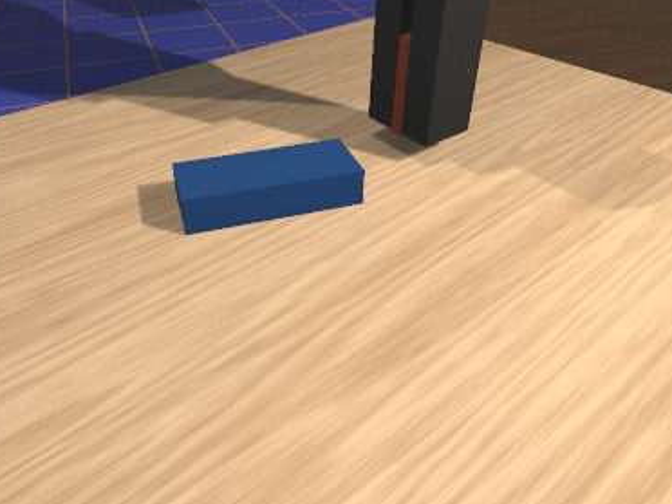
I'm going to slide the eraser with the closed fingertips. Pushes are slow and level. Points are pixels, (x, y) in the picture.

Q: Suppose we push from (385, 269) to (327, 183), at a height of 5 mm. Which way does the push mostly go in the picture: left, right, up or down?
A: up

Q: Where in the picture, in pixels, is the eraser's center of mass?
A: (267, 183)

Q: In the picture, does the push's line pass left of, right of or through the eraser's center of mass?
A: Right of it

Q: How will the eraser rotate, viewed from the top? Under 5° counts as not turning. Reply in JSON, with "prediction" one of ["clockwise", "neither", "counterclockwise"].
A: {"prediction": "counterclockwise"}
